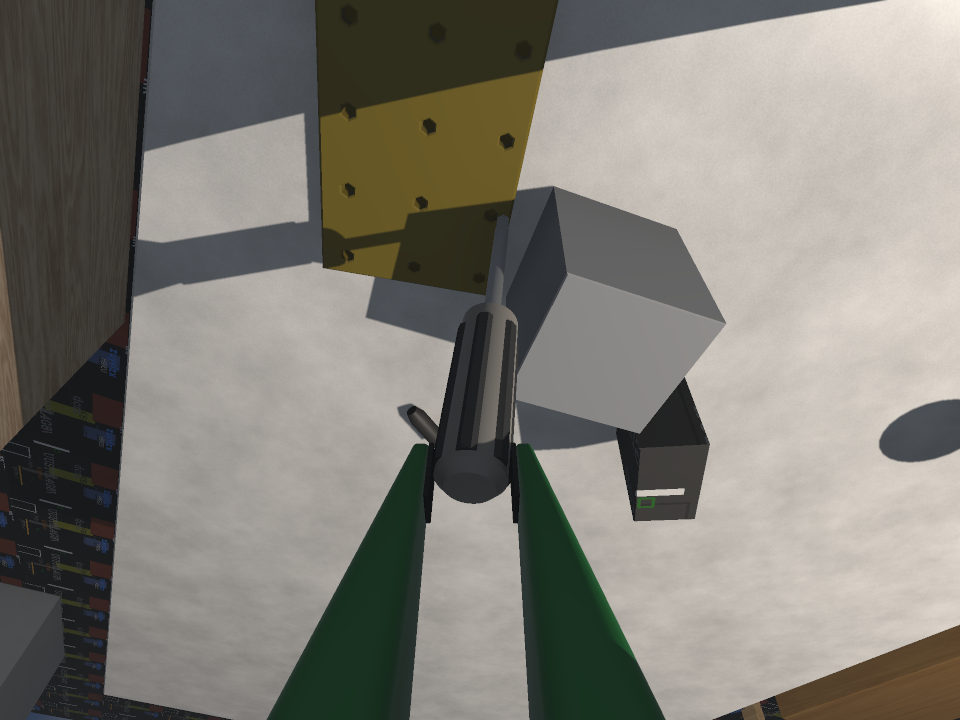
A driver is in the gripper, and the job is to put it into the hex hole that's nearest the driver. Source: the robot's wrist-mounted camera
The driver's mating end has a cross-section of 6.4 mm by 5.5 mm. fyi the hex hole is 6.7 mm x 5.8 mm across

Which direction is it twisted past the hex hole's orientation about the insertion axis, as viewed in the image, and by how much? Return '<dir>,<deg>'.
counterclockwise,10

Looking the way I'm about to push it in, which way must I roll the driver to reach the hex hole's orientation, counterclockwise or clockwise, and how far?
Clockwise, 10°.

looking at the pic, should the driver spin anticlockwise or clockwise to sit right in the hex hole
clockwise

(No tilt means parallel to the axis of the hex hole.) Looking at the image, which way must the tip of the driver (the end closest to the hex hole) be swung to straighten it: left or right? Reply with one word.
left

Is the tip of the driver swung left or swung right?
It's swung right.

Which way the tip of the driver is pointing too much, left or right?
It points too much to the right.

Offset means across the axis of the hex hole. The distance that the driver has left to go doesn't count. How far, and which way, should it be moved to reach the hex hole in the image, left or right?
5.7 mm left

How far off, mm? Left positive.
-5.7 mm

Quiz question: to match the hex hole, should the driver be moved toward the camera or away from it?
Toward it

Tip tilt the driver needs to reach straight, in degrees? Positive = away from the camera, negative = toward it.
+2°

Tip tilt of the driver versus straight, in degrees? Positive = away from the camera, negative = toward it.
-2°
